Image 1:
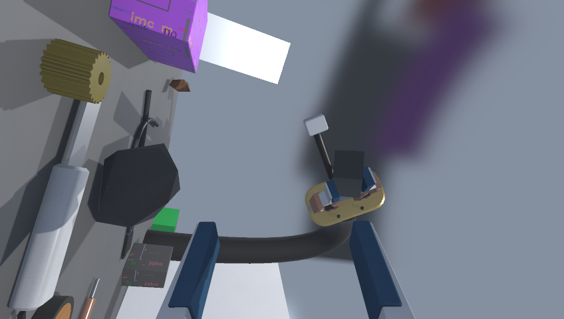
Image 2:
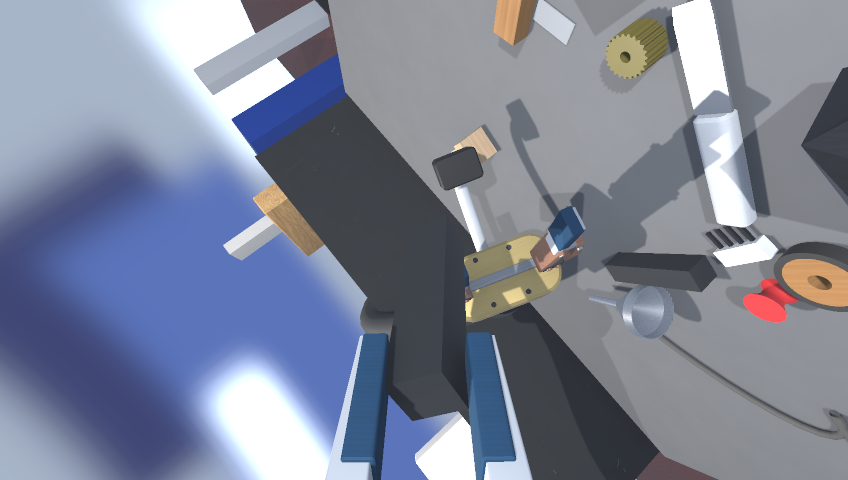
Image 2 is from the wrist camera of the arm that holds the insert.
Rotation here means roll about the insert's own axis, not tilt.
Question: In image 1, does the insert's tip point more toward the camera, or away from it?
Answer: toward
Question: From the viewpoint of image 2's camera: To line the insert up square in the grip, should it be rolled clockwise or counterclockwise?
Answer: clockwise
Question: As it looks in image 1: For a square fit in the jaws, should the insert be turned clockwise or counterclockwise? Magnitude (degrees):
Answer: counterclockwise, 26 degrees
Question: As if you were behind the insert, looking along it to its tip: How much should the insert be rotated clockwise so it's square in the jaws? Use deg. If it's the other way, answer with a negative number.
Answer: 26
